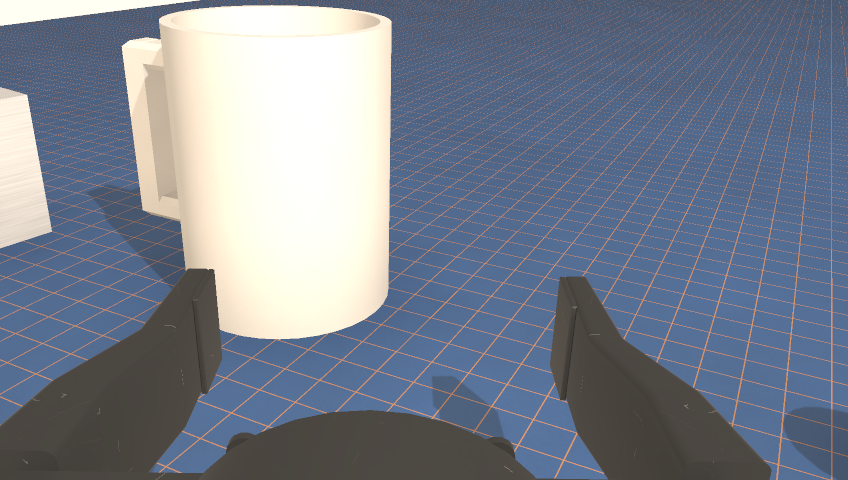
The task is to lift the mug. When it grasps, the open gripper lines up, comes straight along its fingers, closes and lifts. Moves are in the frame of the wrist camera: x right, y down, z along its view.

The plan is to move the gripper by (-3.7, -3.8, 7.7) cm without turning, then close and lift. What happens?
It's held firmly, and lifts cleanly.

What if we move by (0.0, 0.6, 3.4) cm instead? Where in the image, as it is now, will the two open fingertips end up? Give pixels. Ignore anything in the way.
(251, 323) and (533, 328)

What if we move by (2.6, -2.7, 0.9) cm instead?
(333, 201) and (652, 208)
